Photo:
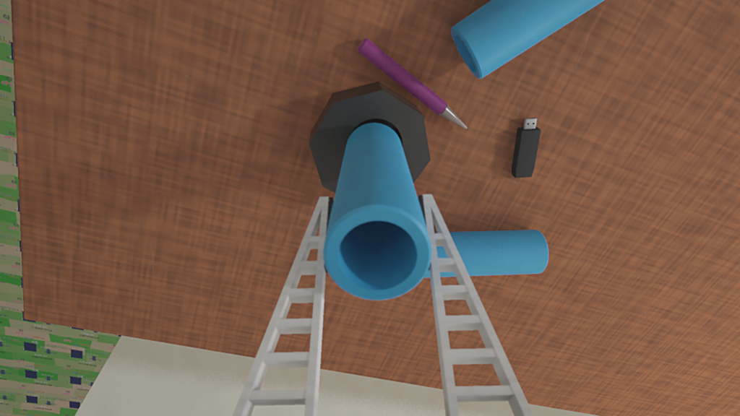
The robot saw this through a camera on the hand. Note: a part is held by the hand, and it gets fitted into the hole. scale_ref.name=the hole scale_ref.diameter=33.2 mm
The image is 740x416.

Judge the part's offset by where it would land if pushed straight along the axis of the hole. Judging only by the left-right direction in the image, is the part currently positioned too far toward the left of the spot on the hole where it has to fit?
Yes
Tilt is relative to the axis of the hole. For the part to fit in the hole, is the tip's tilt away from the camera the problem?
Yes
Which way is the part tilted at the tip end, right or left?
Right
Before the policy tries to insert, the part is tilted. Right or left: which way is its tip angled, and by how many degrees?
Right, 3.2 degrees
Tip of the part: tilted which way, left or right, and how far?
3.2° to the right
